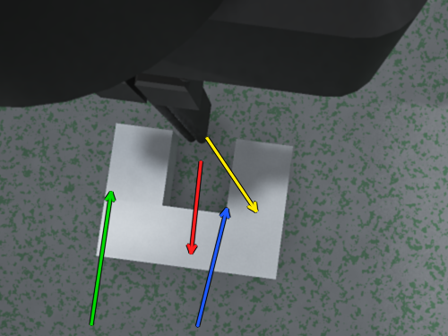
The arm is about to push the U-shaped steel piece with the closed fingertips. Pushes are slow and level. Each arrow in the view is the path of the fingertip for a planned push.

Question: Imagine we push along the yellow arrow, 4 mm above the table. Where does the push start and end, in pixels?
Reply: From (207, 138) to (255, 210)

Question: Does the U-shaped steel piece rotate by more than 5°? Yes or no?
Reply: Yes
